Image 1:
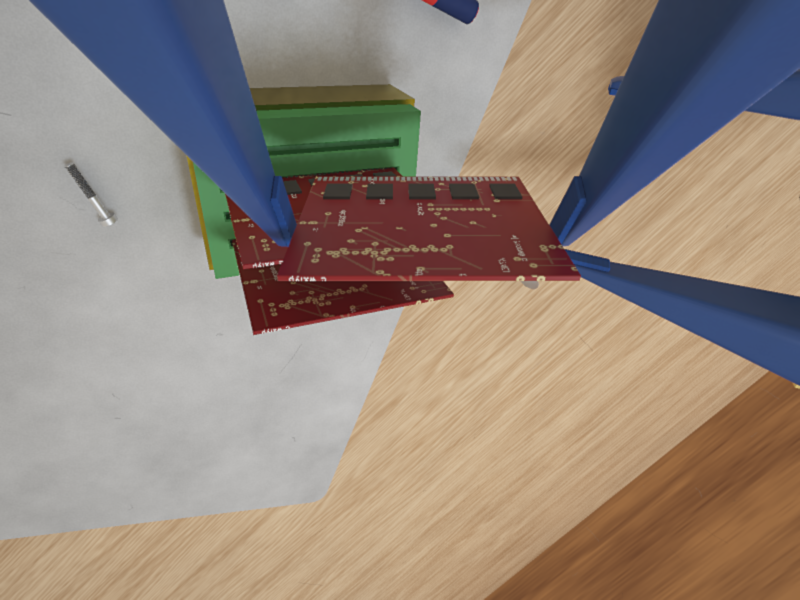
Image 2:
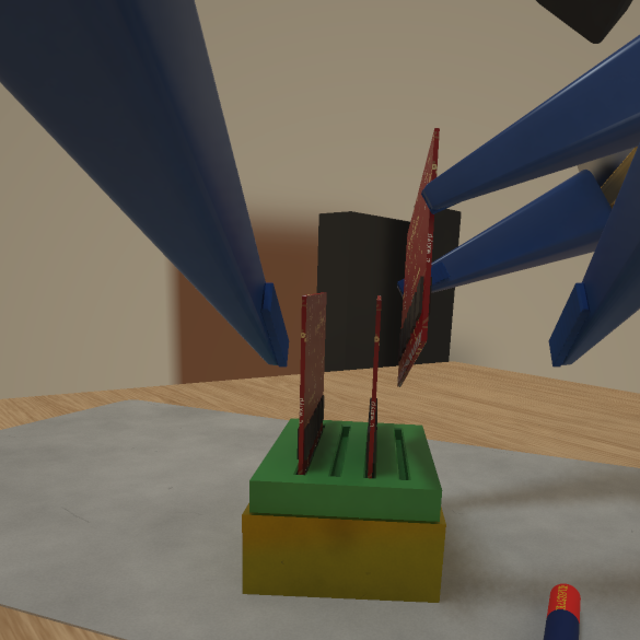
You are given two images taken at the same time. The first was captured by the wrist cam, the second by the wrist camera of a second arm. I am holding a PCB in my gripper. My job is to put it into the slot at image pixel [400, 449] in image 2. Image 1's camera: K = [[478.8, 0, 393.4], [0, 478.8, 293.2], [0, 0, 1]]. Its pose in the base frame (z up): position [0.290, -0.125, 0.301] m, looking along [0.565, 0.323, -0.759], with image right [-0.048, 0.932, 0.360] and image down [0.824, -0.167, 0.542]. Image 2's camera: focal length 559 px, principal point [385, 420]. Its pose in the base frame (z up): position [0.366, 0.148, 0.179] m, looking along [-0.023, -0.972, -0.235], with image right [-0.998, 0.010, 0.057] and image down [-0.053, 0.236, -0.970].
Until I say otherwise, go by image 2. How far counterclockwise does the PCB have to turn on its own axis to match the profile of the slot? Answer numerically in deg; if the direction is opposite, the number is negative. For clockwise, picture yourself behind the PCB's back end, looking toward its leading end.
-3

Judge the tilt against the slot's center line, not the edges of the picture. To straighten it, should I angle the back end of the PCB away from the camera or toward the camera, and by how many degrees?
Toward the camera, 21 degrees

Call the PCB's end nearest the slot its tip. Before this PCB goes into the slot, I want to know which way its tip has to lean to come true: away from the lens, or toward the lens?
Away from the lens

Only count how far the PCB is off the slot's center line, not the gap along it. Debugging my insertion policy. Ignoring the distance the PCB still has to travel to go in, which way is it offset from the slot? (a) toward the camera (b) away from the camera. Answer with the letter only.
a

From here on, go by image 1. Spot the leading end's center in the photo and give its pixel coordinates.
[417, 178]

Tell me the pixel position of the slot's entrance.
[313, 148]

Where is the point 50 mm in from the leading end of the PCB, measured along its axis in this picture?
[424, 241]

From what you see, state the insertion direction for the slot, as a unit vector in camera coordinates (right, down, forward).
[-0.36, -0.54, 0.76]

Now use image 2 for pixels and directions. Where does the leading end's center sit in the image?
[409, 368]

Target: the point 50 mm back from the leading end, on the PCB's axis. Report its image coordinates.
[417, 238]

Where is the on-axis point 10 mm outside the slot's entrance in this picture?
[402, 427]

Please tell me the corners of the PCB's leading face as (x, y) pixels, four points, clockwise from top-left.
[420, 342], [426, 342], [401, 386], [397, 386]

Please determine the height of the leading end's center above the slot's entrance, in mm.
40 mm

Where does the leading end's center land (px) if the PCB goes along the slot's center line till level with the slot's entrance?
[402, 471]

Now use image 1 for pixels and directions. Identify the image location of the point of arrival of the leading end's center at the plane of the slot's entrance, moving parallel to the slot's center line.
[380, 145]
